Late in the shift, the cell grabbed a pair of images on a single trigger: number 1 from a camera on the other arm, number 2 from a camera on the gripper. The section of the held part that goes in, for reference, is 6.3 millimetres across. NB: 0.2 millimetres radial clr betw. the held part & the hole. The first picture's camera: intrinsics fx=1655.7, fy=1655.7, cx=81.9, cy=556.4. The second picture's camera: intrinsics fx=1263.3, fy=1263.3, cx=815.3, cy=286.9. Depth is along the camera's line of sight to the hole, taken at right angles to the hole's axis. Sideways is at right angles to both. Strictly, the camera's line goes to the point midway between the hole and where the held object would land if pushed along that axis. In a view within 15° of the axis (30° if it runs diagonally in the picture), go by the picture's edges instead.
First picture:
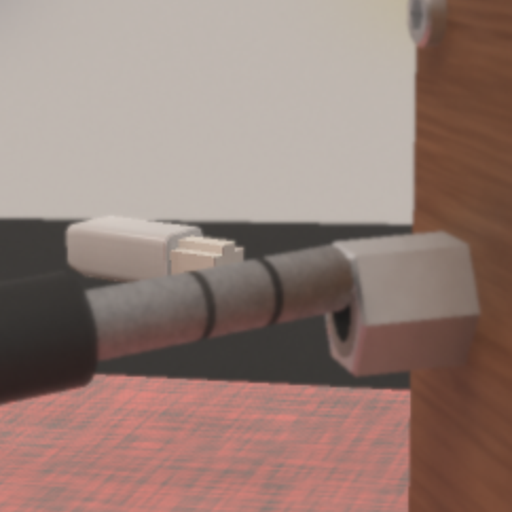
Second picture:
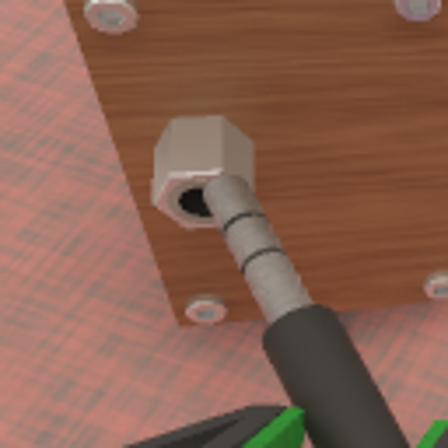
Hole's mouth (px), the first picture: [341, 309]
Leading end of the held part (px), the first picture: [341, 276]
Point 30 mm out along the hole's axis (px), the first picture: [46, 339]
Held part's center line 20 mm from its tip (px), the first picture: [165, 311]
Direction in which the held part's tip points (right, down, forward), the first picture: [0.88, -0.23, 0.42]
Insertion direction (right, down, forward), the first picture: [0.99, -0.12, 0.13]
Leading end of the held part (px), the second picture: [223, 186]
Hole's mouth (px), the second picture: [203, 201]
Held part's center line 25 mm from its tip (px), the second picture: [287, 306]
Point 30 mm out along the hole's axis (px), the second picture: [200, 364]
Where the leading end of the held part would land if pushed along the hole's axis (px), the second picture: [223, 180]
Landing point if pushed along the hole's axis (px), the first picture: [351, 275]

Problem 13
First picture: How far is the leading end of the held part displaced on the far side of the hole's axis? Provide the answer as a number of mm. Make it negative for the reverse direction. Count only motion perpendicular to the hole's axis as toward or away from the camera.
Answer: -4.3

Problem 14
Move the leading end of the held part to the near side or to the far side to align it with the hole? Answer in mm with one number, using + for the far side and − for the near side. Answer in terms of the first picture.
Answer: 4.3

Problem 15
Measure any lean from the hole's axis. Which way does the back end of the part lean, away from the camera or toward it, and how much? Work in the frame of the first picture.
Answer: Toward the camera, 19 degrees.

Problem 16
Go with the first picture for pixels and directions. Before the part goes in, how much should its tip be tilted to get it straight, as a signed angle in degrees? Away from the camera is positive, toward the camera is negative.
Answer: -19°

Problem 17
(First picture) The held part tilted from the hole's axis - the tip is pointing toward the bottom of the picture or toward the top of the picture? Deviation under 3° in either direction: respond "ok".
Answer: Up

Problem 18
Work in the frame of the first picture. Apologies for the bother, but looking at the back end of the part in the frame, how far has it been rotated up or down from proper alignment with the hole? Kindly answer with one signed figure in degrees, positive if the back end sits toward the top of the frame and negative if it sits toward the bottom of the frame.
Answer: -5°

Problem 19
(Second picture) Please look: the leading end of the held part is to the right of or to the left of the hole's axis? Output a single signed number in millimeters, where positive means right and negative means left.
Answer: 2.6
